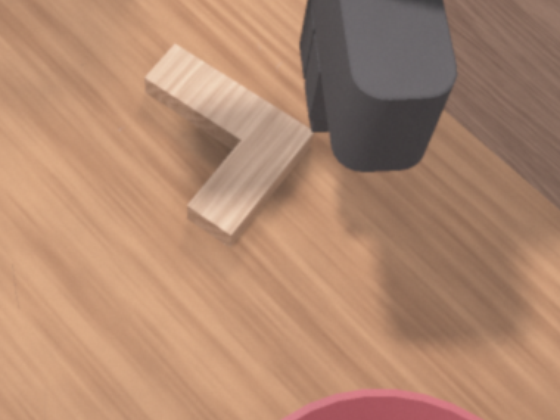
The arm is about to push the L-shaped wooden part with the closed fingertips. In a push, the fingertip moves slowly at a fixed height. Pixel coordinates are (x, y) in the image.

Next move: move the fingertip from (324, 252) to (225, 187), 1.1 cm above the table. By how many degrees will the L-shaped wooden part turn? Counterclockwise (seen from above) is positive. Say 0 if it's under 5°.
-22

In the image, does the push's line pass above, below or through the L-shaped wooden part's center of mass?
Below it

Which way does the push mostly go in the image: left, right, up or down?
left
